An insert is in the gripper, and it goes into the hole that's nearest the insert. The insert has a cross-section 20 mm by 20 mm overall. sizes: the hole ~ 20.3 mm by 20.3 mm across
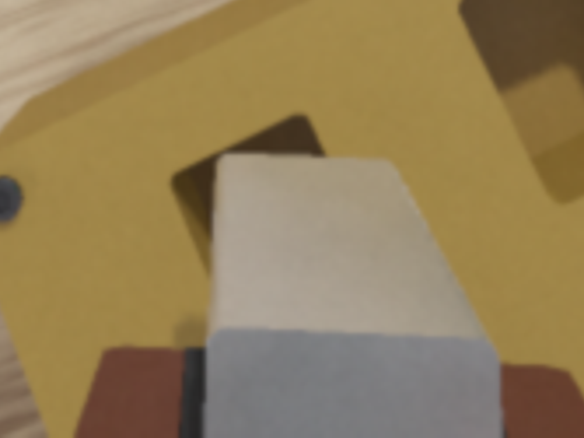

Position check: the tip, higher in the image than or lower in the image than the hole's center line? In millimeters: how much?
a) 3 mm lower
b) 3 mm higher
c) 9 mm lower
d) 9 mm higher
b
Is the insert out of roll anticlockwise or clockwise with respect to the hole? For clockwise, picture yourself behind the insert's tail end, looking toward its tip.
clockwise
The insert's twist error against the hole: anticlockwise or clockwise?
The twist error is clockwise.
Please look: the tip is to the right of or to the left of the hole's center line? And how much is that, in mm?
right, 3 mm
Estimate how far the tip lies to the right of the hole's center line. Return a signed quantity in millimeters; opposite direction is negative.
+3
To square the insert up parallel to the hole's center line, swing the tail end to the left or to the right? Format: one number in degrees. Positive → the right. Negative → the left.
0
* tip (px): (306, 254)
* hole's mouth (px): (269, 219)
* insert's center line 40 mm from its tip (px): (336, 411)
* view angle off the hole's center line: 14°
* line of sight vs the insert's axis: 16°
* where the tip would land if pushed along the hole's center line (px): (294, 195)
